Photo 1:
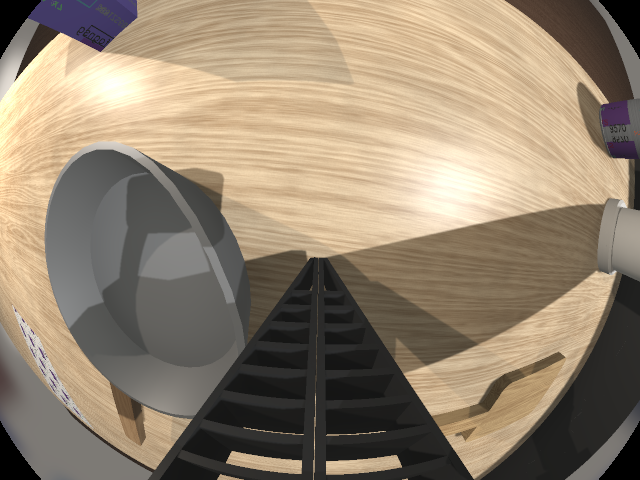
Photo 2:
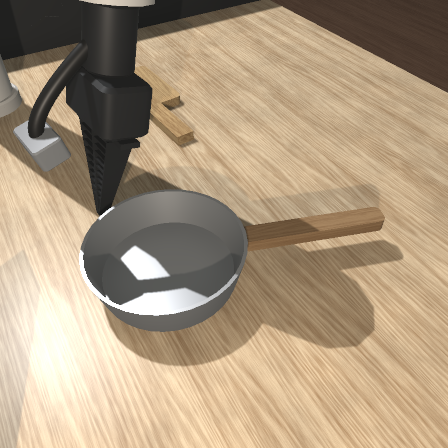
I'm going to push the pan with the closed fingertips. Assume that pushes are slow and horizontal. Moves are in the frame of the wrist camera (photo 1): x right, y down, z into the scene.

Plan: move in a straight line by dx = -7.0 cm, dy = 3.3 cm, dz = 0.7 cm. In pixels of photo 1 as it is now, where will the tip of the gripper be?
(193, 323)

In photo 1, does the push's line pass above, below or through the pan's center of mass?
Below it

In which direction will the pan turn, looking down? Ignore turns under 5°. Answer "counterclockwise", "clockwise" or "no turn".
clockwise
